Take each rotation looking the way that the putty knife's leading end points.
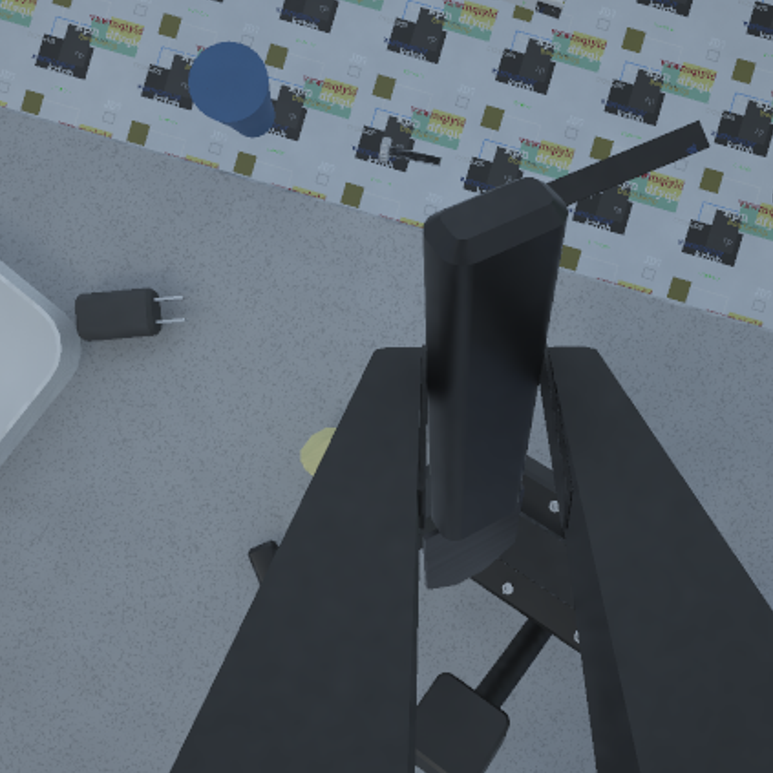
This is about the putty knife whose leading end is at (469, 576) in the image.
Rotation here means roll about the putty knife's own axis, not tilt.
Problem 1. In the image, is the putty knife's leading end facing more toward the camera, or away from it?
Away
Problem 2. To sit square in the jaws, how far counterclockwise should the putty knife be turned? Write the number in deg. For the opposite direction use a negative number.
-29
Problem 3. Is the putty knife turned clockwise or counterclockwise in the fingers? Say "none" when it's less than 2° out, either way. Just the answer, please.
Counterclockwise
